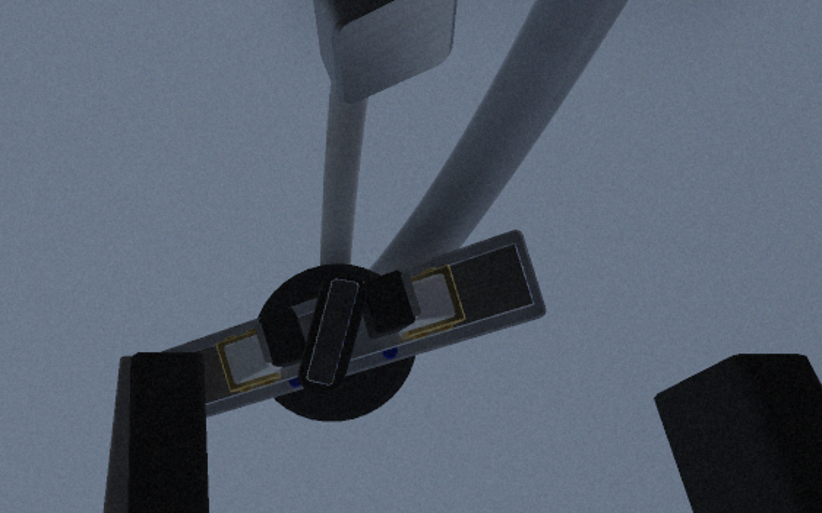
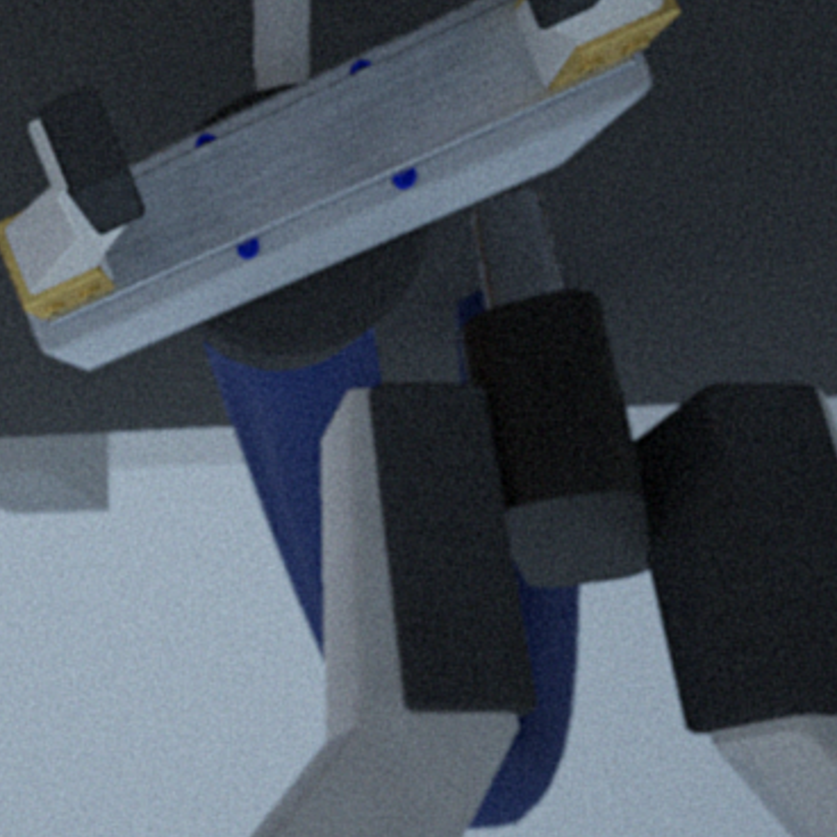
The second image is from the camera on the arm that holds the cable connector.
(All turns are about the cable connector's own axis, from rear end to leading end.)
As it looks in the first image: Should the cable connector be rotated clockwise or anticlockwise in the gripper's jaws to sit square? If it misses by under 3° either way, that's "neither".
Anticlockwise
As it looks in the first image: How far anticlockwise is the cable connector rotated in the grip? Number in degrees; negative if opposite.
-31
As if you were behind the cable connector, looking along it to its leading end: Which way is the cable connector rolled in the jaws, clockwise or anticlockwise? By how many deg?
31° anticlockwise
